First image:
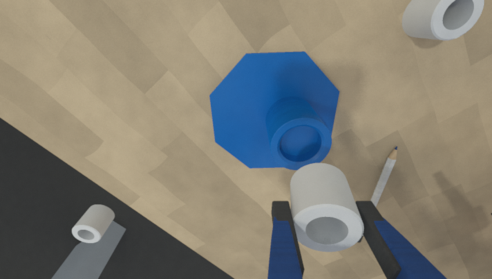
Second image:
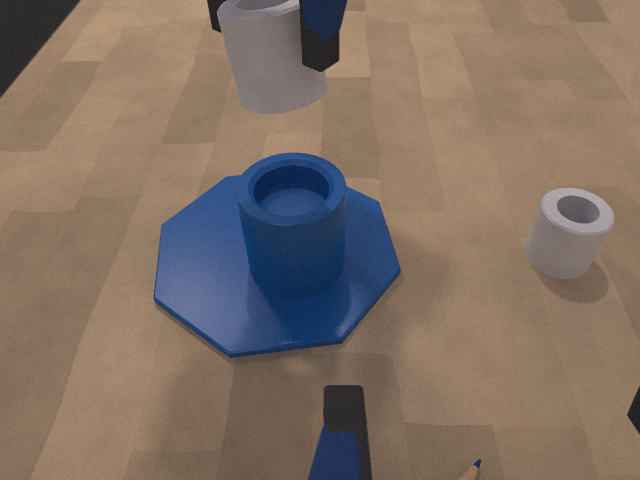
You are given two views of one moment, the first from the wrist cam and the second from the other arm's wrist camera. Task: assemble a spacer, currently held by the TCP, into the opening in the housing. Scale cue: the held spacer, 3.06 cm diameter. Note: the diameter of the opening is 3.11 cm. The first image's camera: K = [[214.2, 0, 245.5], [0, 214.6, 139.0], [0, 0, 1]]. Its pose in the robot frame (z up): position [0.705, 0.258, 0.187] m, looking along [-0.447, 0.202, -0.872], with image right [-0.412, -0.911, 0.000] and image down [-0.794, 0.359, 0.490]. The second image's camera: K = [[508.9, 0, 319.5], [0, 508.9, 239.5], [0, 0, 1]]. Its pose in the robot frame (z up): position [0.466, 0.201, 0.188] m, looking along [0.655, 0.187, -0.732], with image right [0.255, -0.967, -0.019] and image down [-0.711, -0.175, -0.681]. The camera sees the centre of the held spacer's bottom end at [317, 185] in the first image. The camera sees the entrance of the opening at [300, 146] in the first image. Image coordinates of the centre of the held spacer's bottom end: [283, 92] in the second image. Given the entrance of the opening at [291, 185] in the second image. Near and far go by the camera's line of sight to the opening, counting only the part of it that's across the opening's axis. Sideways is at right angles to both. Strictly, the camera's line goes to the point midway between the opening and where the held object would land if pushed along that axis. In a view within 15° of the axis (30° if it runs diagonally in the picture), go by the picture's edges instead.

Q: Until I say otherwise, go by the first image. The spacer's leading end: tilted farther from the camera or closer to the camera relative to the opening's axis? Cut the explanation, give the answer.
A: Farther
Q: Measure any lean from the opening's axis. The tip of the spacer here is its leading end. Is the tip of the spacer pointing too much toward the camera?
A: No
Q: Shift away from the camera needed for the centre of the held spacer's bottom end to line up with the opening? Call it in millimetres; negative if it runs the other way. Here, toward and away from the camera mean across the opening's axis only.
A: -0.1
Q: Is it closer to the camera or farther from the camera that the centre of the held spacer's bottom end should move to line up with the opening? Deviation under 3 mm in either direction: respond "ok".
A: ok
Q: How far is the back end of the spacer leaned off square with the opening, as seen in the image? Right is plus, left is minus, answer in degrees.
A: -8°
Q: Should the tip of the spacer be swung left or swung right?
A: It should be swung left.
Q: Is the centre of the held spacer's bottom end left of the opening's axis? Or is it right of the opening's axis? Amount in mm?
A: 0.0 mm
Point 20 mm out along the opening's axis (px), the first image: [307, 162]
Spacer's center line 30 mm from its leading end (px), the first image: [326, 230]
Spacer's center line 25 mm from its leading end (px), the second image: [268, 17]
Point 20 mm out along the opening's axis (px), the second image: [287, 145]
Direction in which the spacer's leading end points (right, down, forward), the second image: [0.14, 0.75, 0.65]
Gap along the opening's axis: 42.5 mm
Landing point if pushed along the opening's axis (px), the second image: [291, 186]
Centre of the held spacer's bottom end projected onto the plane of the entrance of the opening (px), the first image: [301, 146]
